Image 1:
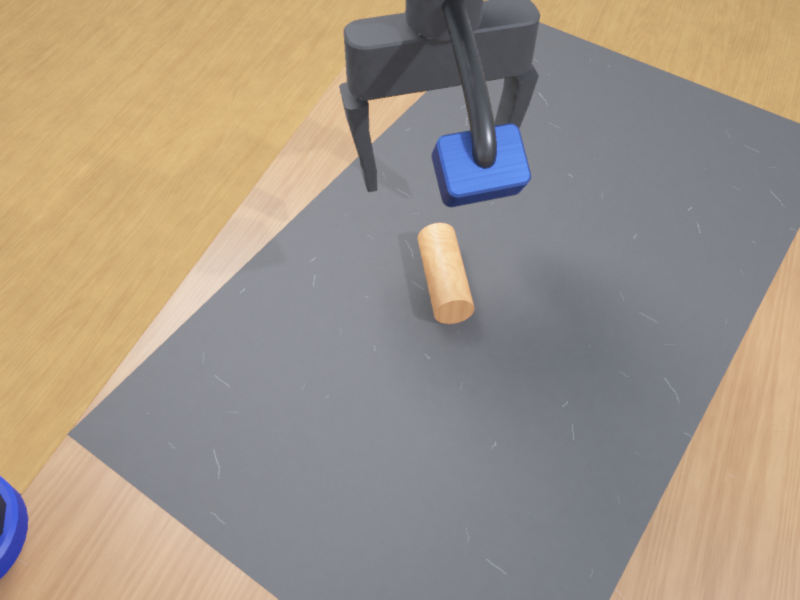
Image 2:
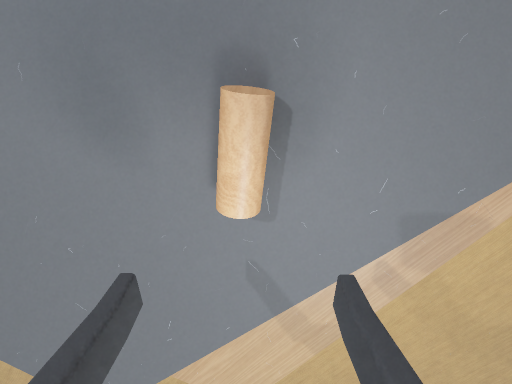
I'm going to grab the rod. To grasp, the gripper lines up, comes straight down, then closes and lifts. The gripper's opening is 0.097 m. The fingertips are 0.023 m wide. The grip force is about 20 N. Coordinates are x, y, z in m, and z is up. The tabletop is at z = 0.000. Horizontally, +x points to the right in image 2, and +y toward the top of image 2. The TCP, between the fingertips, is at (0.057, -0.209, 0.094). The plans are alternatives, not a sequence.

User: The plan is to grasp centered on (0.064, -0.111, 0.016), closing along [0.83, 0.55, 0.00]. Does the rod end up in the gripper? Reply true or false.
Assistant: false

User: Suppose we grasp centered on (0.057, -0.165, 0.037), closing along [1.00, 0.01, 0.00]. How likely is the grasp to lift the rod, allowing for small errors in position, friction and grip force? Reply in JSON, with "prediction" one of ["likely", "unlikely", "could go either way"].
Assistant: {"prediction": "unlikely"}

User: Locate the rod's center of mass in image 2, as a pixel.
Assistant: (242, 154)

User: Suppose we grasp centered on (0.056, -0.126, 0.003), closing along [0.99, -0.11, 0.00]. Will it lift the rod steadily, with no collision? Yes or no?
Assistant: Yes

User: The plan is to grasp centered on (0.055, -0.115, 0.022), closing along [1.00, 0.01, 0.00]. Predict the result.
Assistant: It slips out as the fingers close.

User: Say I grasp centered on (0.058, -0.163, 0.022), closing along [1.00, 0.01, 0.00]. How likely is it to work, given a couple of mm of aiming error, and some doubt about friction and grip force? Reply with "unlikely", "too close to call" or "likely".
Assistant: too close to call

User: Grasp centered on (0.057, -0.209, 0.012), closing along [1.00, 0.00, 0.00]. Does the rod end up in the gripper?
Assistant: Yes

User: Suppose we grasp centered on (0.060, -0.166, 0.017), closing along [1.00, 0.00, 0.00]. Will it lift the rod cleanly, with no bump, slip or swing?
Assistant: Yes.

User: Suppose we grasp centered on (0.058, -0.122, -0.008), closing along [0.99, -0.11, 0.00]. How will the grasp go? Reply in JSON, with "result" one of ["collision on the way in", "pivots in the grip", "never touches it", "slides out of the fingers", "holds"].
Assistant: {"result": "collision on the way in"}
